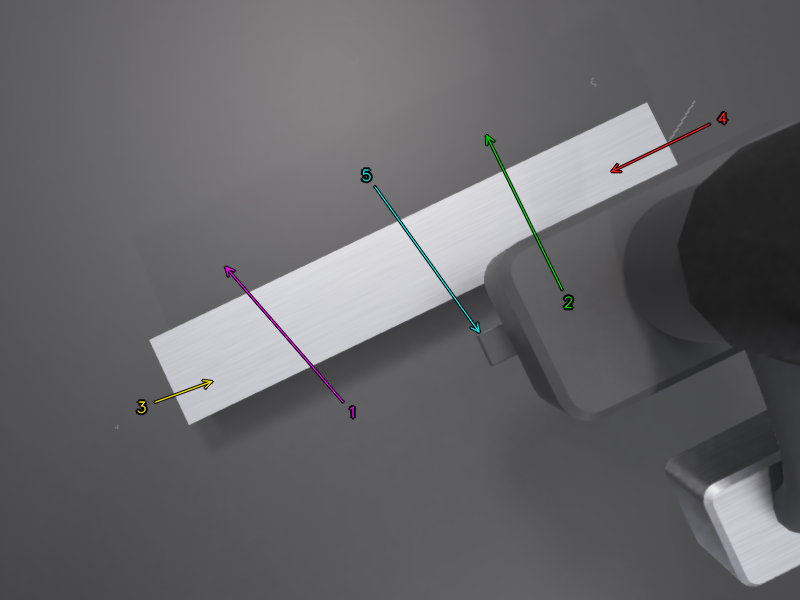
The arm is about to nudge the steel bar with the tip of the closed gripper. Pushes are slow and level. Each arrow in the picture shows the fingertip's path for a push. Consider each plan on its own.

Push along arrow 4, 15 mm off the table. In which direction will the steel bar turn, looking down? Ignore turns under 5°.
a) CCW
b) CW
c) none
c

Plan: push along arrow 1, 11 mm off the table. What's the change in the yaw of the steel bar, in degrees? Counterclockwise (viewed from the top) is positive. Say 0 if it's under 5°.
-26

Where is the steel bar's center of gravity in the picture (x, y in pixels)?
[418, 265]
